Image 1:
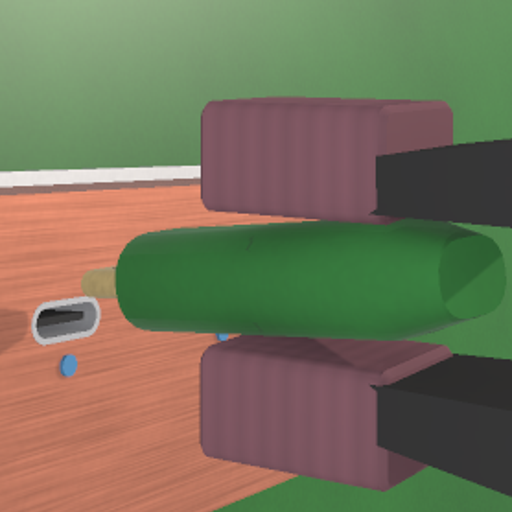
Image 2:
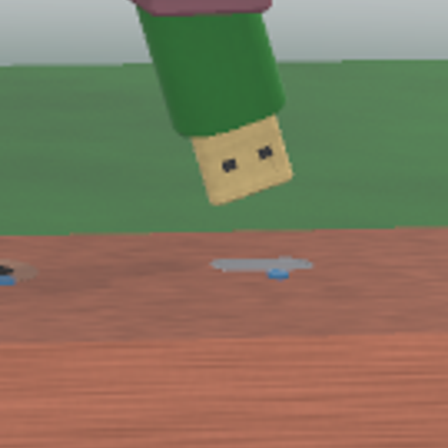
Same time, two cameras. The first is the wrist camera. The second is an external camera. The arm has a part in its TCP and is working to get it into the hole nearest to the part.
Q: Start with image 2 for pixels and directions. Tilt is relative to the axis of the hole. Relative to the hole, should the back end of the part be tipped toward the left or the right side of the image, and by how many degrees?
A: Toward the right side, 18 degrees
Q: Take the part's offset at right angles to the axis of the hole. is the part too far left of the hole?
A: yes
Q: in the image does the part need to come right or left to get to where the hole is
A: right
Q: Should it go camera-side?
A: Yes.
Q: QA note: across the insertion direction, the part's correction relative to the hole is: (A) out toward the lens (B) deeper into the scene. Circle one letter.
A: A
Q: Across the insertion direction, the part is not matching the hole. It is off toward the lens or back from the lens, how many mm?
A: Back from the lens, 4 mm.
